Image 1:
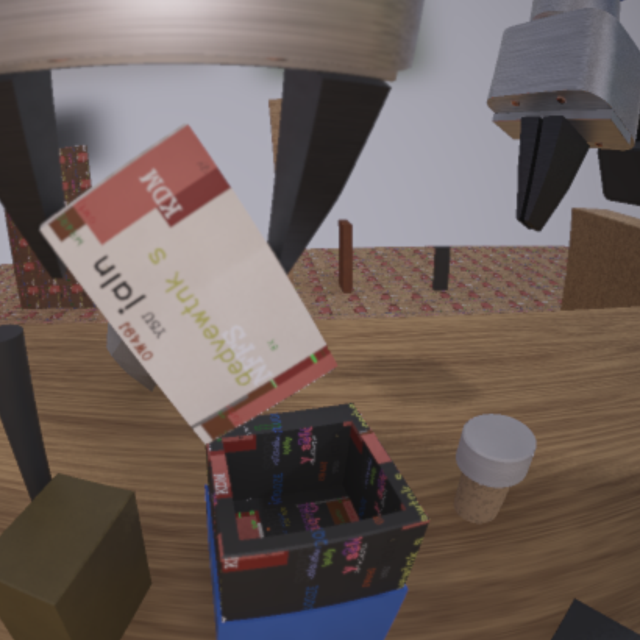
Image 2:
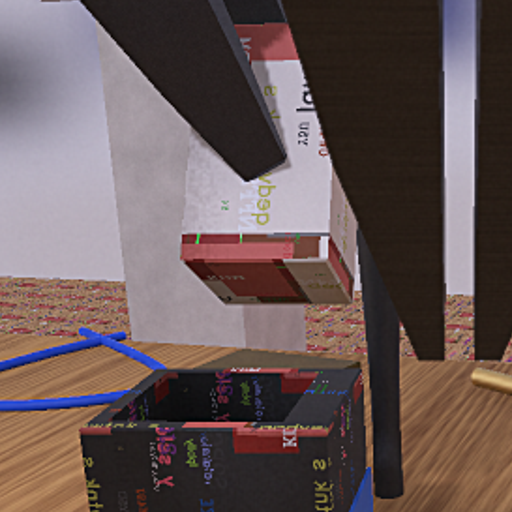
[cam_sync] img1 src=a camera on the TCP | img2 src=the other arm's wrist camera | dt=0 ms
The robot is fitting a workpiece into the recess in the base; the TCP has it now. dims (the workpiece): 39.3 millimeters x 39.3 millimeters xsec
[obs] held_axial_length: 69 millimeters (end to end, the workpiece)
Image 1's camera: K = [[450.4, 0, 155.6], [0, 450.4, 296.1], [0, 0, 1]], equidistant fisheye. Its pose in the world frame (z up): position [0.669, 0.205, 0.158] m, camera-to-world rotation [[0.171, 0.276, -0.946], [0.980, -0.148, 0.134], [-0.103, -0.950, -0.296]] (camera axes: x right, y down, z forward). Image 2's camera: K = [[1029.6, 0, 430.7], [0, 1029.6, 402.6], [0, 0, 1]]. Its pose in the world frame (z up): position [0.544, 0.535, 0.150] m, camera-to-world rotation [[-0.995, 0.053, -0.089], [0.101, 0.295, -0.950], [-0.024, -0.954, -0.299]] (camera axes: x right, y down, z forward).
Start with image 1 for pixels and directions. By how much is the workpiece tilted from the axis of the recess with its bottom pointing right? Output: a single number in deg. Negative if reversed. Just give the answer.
28
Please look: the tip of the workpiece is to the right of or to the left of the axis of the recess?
Left
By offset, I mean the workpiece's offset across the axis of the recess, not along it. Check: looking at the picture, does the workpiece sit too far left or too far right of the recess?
Too far left
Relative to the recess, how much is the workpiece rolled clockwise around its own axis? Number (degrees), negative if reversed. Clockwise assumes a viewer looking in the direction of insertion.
0
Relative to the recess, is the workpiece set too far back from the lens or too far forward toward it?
Too far back from the lens, 10.3 mm.
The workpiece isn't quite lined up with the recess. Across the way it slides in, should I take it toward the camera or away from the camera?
toward
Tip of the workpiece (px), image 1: x=258, y=373
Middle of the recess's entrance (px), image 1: x=306, y=472
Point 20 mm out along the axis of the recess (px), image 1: x=310, y=417
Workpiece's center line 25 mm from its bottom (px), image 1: x=213, y=306
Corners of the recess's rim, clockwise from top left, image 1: x=221, y=438, x=351, y=420, x=406, y=509, x=239, y=540
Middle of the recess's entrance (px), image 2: x=220, y=395
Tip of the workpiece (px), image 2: x=272, y=284
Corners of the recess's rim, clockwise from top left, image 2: x=106, y=421, x=167, y=372, x=319, y=372, x=283, y=422
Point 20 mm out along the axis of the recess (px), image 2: x=214, y=324
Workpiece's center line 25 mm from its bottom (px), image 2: x=276, y=200
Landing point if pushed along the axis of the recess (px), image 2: x=278, y=382
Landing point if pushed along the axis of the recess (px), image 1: x=258, y=451
